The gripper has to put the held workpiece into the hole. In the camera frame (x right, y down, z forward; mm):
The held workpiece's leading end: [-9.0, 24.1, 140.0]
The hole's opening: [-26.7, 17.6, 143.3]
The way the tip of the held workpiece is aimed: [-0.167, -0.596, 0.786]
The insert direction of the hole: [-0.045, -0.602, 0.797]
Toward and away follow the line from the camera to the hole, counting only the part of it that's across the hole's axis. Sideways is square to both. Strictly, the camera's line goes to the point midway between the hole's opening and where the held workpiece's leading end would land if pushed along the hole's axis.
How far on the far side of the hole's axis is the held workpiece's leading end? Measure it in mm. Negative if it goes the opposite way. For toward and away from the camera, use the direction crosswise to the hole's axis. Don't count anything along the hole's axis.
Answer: 1.0
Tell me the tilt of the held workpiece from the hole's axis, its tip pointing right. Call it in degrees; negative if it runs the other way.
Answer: -7
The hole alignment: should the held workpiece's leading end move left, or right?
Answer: Left
